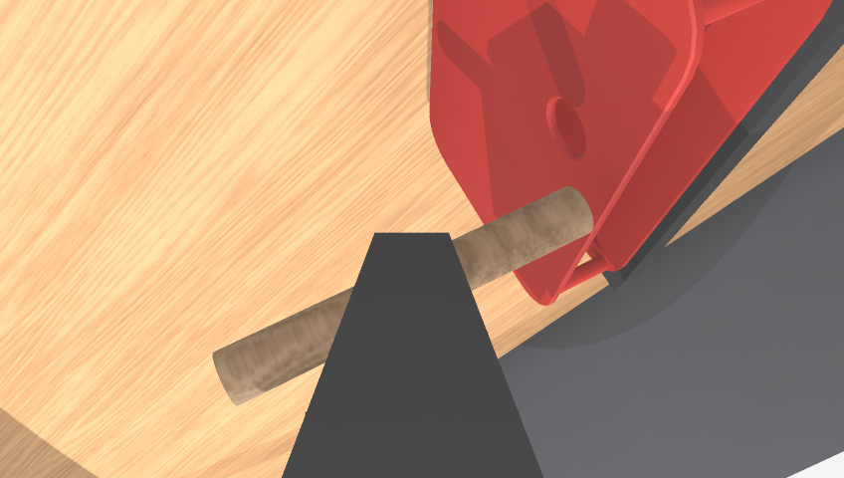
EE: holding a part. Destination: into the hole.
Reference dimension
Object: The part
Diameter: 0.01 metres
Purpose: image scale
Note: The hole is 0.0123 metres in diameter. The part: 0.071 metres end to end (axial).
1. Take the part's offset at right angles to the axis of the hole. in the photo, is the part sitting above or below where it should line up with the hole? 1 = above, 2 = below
2
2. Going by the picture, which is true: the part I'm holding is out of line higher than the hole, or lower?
lower
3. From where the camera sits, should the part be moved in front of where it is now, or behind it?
behind
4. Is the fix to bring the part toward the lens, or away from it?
Away from the lens, 5 mm.
